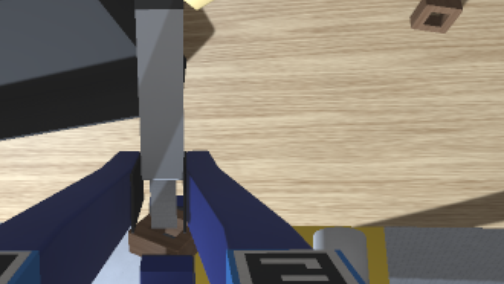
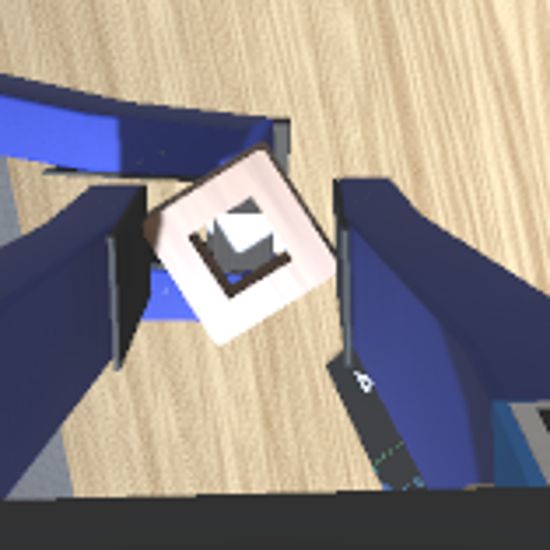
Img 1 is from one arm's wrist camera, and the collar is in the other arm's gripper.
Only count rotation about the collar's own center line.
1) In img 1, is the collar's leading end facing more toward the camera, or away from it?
Toward

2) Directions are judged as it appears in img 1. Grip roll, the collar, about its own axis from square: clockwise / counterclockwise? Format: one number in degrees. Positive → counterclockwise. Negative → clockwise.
-31
